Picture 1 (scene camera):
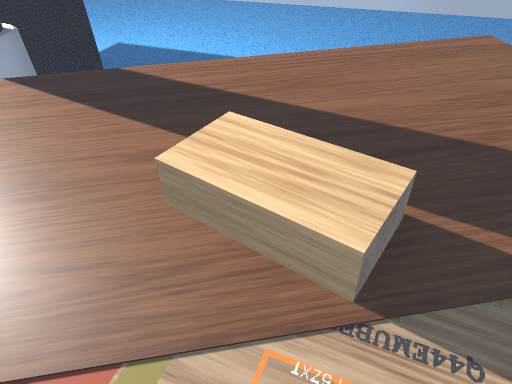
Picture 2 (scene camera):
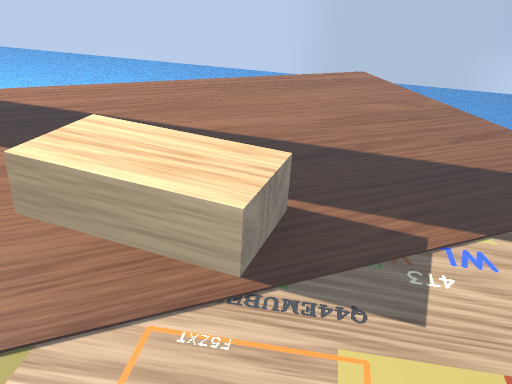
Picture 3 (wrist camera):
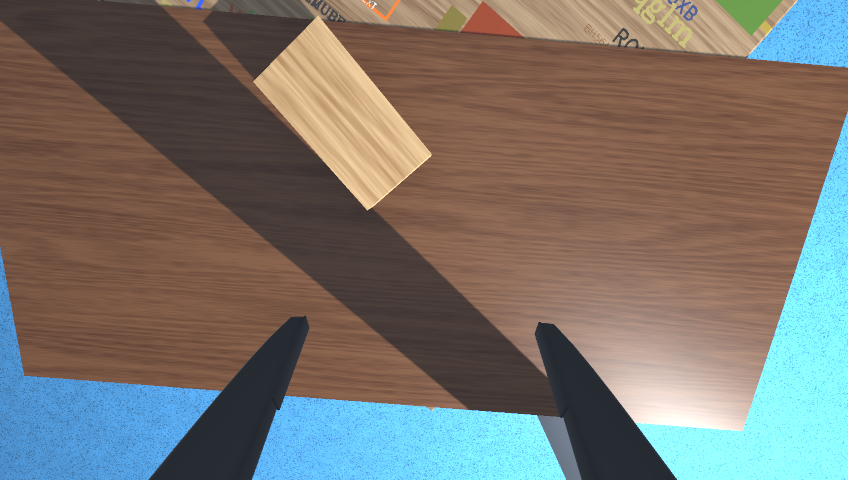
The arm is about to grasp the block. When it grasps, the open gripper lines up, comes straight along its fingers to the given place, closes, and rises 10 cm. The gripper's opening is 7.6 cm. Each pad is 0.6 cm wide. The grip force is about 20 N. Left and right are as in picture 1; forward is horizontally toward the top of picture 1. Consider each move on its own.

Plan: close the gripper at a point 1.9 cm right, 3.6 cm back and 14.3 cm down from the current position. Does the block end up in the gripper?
No

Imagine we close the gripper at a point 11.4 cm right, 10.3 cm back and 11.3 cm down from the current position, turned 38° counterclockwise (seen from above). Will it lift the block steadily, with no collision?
No.

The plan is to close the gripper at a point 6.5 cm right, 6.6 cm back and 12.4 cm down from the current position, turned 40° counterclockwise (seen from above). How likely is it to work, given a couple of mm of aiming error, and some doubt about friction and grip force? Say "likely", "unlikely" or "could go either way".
could go either way

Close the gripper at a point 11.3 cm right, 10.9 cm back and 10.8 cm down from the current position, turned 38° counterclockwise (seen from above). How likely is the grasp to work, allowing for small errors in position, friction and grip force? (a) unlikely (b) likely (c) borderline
a

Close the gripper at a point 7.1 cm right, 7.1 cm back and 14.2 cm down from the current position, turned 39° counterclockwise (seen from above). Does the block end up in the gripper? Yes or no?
Yes

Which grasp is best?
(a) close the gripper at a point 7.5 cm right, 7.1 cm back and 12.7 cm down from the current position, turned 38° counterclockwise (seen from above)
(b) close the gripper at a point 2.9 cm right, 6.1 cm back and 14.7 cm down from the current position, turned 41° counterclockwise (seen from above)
(a)
